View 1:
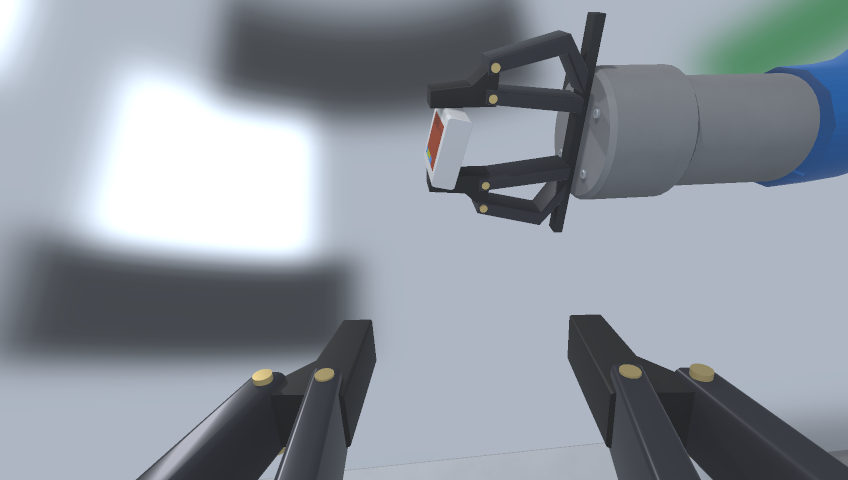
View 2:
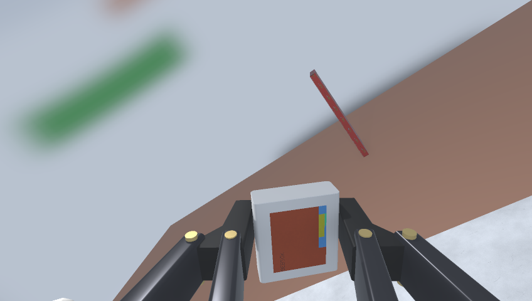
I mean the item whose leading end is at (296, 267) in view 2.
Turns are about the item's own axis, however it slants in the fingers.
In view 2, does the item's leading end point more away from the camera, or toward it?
away

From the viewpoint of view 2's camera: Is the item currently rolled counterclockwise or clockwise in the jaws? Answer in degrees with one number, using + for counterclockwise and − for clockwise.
13

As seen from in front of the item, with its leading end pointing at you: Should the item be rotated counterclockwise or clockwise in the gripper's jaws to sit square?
counterclockwise

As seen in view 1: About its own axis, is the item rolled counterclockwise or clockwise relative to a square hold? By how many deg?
clockwise, 13°

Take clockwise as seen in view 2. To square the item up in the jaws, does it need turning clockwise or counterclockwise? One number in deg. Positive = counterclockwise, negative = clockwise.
-13
